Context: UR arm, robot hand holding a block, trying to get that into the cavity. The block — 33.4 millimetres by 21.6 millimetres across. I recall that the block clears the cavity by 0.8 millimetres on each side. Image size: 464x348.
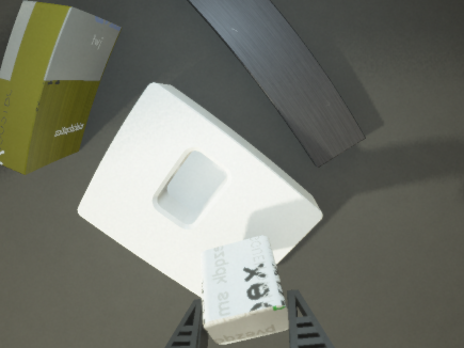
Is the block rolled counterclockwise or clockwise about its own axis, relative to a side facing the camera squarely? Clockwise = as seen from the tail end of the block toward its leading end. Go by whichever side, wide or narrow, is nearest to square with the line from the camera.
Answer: counterclockwise
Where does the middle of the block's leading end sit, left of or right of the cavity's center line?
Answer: right
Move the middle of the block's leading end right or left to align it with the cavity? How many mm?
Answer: left, 31.6 mm
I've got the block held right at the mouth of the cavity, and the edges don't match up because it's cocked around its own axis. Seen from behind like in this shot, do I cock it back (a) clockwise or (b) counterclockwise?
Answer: b
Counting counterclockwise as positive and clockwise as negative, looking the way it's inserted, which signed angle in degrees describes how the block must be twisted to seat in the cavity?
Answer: 36.7°
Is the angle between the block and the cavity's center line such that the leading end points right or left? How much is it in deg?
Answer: left, 13.5°
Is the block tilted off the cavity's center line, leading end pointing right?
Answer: no
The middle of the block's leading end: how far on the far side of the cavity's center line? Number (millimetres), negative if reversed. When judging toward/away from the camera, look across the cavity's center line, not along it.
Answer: 21.5
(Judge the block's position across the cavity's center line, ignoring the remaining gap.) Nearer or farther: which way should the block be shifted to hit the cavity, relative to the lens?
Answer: Nearer
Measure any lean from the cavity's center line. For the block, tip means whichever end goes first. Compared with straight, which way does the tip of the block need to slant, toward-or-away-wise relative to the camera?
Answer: Away from the camera
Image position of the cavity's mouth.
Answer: (190, 190)
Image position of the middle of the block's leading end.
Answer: (238, 258)
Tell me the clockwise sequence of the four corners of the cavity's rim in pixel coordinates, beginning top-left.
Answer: (192, 147), (231, 176), (189, 229), (152, 203)
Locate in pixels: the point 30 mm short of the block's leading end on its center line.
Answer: (246, 310)
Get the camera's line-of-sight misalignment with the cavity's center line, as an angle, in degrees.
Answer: 20.1°
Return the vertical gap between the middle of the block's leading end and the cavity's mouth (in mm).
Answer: 12.4 mm
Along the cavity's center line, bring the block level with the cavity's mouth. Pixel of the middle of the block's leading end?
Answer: (239, 246)
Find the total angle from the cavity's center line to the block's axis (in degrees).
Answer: 19.9°
